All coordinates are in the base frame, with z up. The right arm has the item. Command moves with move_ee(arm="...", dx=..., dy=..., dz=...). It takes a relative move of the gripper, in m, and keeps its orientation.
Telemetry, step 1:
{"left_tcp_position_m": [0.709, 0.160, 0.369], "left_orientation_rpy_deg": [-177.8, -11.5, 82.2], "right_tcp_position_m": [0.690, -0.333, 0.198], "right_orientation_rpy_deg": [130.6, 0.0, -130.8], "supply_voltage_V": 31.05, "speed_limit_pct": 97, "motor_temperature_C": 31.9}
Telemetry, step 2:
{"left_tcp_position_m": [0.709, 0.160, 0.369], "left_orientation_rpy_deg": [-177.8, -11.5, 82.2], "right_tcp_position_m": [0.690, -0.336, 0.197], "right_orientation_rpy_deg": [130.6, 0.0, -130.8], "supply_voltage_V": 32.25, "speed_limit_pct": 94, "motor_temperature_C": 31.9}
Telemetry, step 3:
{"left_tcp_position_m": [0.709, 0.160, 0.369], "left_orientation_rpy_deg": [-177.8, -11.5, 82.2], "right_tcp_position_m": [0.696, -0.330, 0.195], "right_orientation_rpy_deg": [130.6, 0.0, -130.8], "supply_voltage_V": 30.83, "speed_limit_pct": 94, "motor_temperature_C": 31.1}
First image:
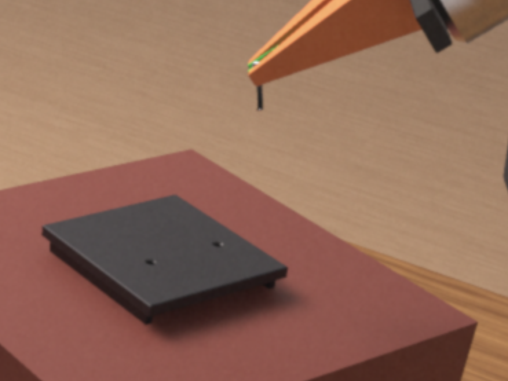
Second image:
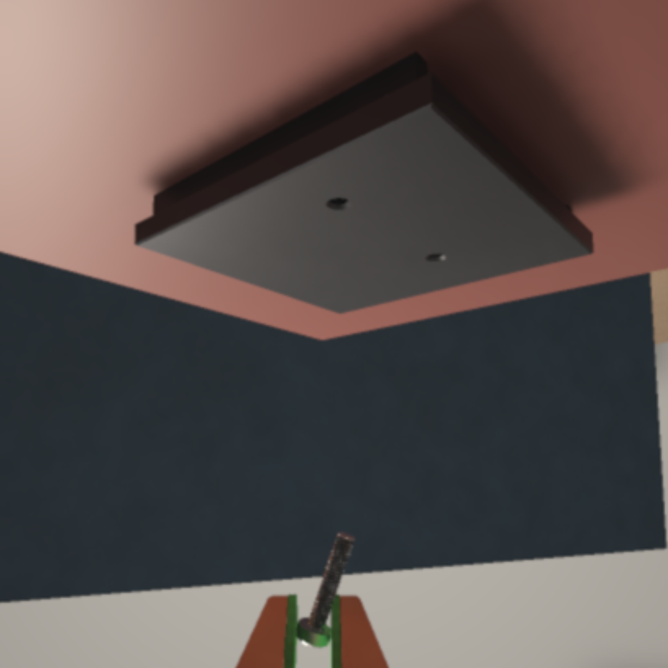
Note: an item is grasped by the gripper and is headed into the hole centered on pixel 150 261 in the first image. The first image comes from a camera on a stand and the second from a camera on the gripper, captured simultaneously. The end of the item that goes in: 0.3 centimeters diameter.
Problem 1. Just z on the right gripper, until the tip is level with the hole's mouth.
move_ee(arm="right", dx=0.000, dy=0.000, dz=-0.059)
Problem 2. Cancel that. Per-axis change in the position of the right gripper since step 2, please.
[0.006, 0.006, -0.002]
